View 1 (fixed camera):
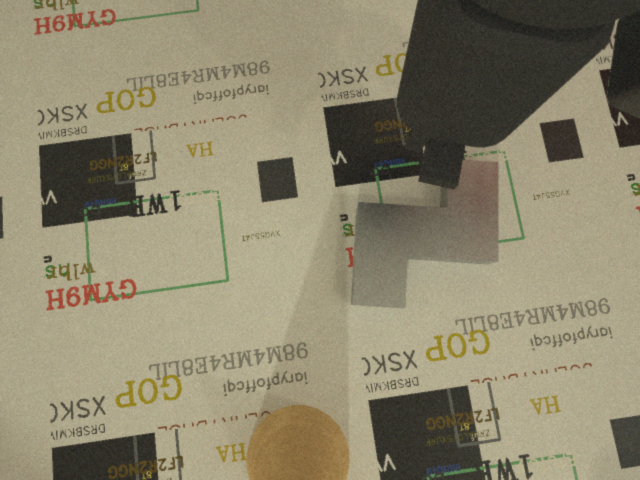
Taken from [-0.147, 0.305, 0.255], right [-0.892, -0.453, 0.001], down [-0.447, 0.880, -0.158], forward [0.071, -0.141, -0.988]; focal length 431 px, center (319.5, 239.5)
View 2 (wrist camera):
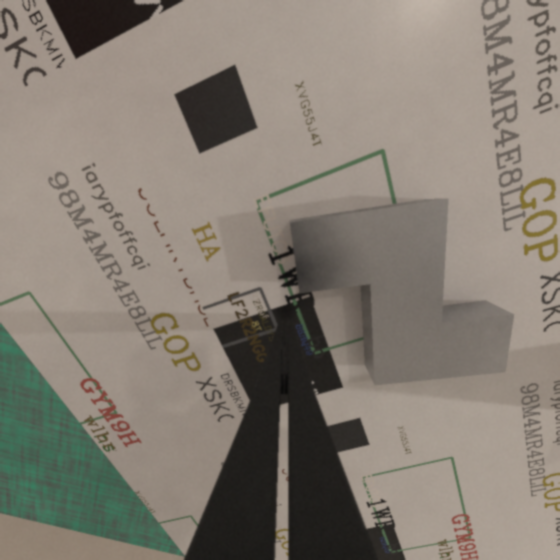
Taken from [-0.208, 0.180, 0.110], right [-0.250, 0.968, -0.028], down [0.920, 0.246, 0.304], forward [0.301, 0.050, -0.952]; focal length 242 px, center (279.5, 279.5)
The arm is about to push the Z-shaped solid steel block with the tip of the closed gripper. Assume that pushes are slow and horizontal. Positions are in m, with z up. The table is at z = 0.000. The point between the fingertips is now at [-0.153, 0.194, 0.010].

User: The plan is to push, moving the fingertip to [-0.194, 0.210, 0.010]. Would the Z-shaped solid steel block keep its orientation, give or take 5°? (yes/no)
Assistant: no
